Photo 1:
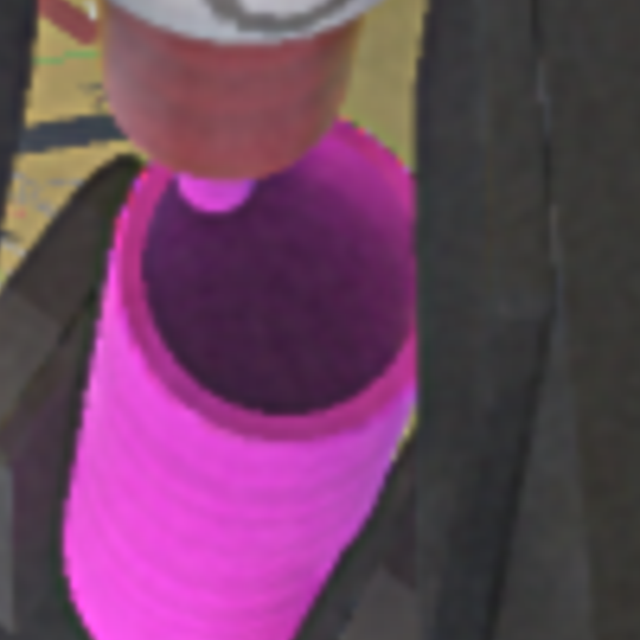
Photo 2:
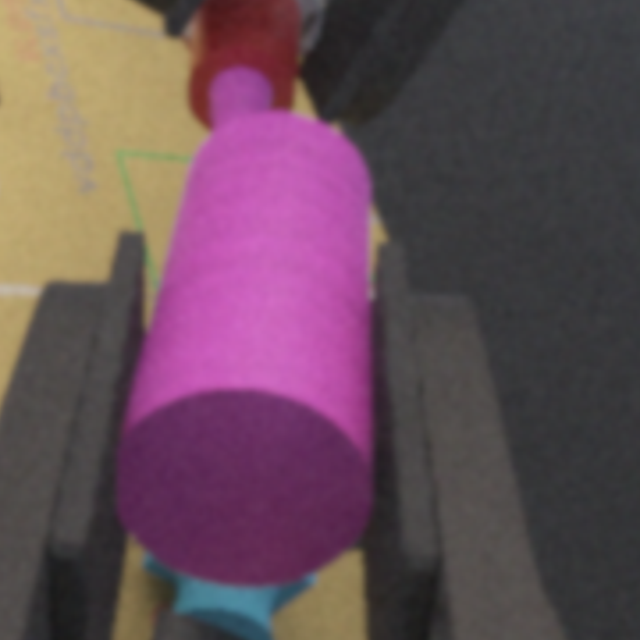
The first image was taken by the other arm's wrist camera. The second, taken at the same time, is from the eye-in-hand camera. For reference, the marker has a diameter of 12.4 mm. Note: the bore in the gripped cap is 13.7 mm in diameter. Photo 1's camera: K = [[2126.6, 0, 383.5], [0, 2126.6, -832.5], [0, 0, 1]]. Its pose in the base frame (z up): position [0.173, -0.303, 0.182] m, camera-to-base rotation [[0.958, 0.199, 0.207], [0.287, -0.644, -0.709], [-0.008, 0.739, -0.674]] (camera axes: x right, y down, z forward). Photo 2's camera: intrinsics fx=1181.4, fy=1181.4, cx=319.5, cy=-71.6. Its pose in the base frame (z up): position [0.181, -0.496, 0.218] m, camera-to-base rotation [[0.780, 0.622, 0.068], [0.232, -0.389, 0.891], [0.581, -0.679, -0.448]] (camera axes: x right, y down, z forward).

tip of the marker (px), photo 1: [216, 171]
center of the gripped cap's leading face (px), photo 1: [282, 264]
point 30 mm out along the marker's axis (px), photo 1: [192, 423]
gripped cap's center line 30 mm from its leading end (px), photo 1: [214, 504]
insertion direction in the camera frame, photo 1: [0.09, -0.77, -0.63]
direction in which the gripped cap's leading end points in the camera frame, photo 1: [0.16, -0.77, -0.61]
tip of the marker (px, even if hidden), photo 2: [235, 156]
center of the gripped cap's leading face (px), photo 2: [277, 191]
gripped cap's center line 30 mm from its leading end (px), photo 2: [246, 446]
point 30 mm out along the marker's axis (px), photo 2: [211, 403]
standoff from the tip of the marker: 4.9 mm
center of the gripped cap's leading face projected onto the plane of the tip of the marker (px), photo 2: [279, 159]
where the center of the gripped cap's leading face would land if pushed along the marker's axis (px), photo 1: [289, 217]

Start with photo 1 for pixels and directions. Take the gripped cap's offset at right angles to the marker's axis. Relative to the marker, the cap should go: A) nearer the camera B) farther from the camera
B

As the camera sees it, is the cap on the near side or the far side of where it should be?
the near side

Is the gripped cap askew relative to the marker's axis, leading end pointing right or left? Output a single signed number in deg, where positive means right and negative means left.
4

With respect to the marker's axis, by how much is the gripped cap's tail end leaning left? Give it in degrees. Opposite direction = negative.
4

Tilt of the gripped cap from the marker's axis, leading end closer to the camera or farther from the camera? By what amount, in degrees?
farther, 1 deg

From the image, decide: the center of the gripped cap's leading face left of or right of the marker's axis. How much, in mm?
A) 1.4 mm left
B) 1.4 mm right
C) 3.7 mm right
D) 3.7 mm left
C

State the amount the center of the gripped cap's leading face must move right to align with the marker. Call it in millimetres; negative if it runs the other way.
-3.7
